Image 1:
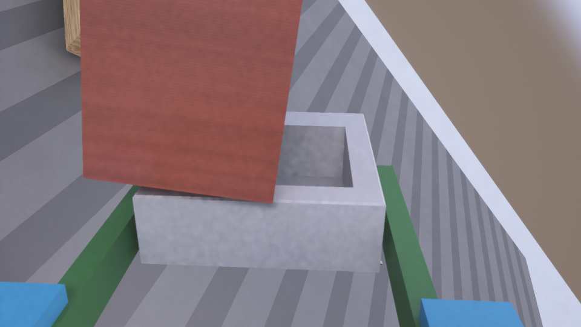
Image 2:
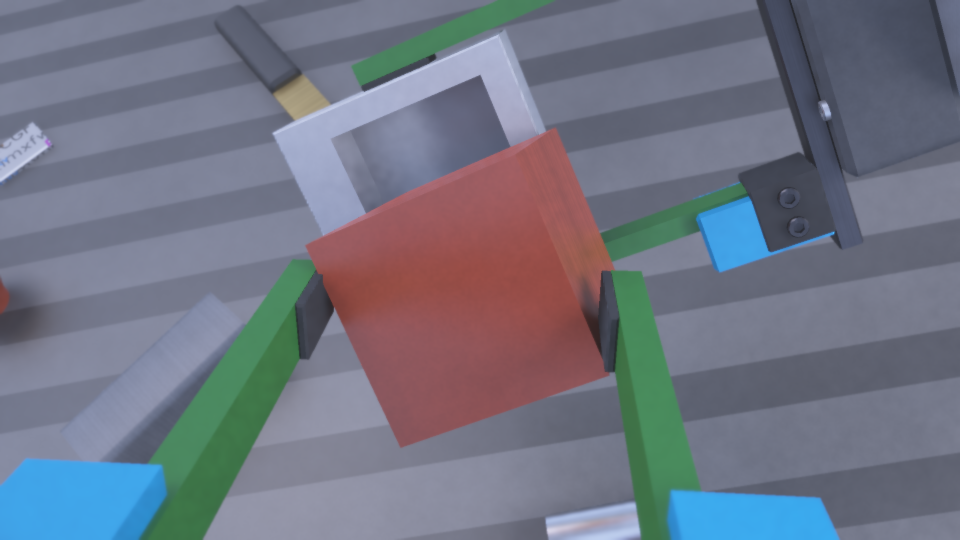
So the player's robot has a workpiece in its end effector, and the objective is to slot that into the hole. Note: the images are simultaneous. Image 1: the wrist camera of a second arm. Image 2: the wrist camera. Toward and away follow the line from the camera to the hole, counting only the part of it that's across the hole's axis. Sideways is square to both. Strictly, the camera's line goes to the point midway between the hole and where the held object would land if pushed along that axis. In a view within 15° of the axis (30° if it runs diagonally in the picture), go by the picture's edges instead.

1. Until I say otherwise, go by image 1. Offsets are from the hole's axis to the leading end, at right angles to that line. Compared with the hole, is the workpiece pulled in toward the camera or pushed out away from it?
Pulled in
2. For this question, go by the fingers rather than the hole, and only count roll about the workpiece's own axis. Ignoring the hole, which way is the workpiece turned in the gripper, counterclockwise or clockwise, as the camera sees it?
It's turned counterclockwise in the gripper.
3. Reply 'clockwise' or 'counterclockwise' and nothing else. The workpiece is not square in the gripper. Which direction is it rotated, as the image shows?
counterclockwise
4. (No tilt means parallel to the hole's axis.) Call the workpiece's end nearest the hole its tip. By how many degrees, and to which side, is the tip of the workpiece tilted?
8° to the left
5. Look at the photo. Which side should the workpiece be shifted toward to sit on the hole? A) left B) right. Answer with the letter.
B
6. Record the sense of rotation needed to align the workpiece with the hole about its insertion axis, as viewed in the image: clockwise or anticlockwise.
clockwise
